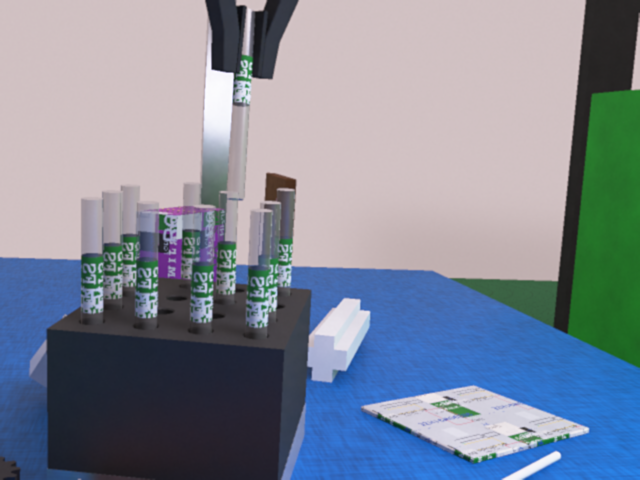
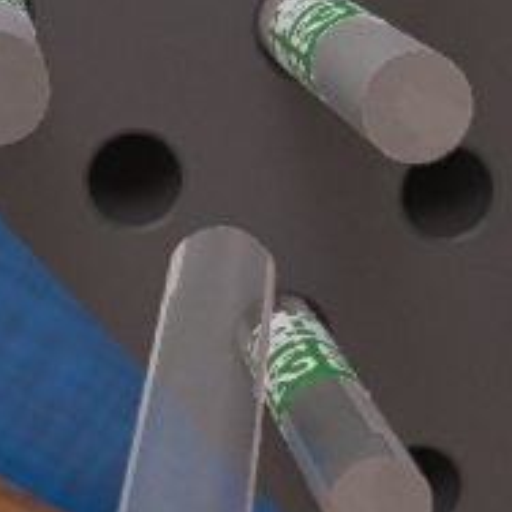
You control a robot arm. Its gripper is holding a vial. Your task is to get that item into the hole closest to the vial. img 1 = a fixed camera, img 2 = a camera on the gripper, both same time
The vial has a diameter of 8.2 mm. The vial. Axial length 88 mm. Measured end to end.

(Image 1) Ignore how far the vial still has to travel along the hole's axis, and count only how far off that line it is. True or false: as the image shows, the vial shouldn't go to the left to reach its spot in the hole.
True
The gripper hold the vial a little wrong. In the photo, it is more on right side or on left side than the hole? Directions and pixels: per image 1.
Left side
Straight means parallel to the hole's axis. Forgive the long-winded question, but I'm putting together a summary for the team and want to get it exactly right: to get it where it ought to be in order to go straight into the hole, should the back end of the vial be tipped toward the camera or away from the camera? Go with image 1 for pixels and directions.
Toward
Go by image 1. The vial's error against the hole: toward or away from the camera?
Toward
